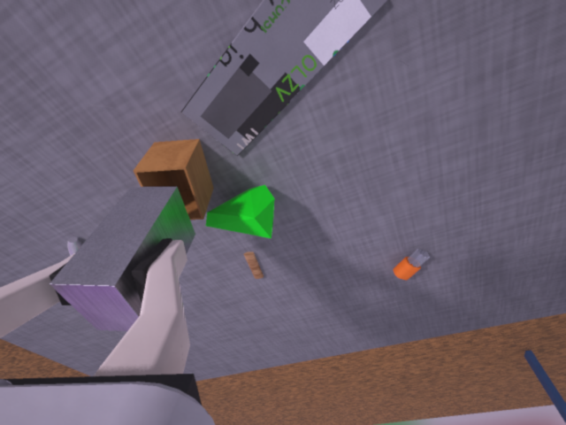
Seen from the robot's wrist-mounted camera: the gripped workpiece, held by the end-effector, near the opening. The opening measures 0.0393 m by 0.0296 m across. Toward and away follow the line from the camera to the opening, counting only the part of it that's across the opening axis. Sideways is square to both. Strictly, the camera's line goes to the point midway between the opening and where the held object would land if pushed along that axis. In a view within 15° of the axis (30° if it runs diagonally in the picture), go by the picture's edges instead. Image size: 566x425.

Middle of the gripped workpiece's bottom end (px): (165, 211)
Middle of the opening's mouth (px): (170, 196)
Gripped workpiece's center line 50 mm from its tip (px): (123, 279)
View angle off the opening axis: 43 deg
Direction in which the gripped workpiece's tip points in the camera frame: [0.09, -0.66, 0.75]
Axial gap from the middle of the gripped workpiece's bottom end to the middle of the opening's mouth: 13 mm
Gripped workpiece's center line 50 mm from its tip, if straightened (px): (132, 279)
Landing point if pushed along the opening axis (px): (171, 199)

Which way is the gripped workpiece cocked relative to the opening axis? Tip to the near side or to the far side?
Near side

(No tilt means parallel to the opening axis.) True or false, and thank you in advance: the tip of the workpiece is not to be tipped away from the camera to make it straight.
False

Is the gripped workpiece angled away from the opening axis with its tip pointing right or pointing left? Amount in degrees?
Right, 4 deg

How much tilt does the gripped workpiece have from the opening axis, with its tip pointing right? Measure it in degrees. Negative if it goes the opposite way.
4

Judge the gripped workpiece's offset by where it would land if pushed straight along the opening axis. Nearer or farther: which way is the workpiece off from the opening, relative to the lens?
Farther

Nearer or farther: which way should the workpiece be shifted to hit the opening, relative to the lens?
Nearer
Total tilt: 5 deg
